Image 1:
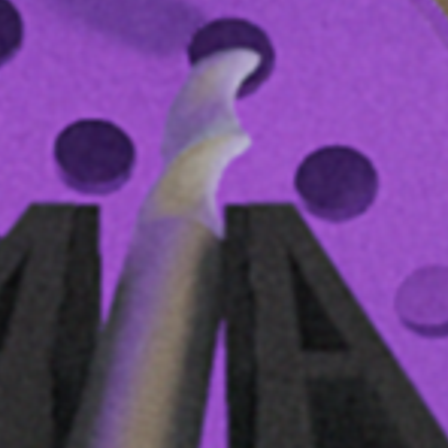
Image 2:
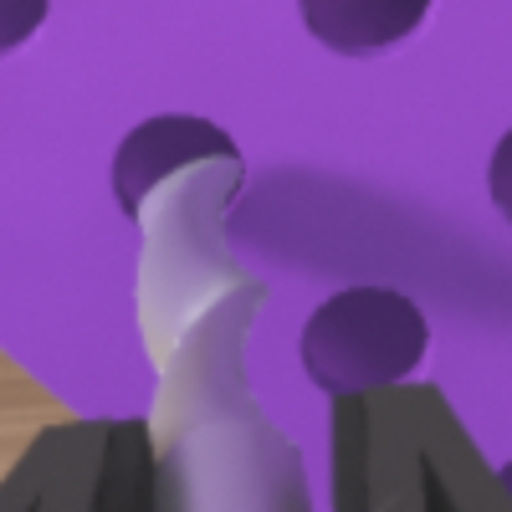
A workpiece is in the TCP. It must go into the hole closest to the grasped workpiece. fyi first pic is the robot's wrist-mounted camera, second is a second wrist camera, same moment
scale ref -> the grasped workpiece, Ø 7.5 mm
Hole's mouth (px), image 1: (229, 58)
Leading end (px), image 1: (221, 68)
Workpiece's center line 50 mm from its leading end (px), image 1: (155, 360)
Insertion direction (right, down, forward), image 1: [0.00, -0.32, 0.95]
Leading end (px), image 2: (189, 191)
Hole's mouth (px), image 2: (179, 177)
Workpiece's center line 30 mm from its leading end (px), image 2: (219, 416)
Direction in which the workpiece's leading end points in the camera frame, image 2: [-0.10, -0.32, 0.94]
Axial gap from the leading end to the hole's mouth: 2.7 mm
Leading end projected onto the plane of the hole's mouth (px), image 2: (191, 176)
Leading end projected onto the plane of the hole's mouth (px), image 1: (221, 57)

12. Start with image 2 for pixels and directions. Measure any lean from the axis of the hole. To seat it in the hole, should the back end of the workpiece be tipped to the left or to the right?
left

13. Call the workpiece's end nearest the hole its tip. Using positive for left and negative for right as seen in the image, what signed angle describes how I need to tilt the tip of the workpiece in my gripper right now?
-6°

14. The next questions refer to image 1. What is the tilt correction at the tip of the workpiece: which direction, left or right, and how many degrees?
Left, 6°
